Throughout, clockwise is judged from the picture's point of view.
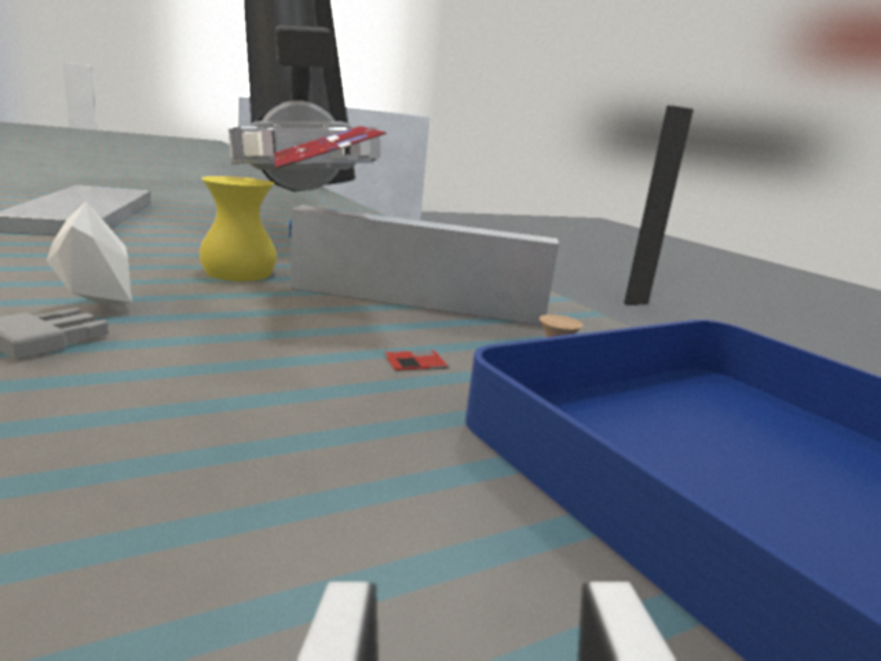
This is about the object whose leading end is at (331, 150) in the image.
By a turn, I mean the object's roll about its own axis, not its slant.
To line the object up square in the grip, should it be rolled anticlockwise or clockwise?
clockwise
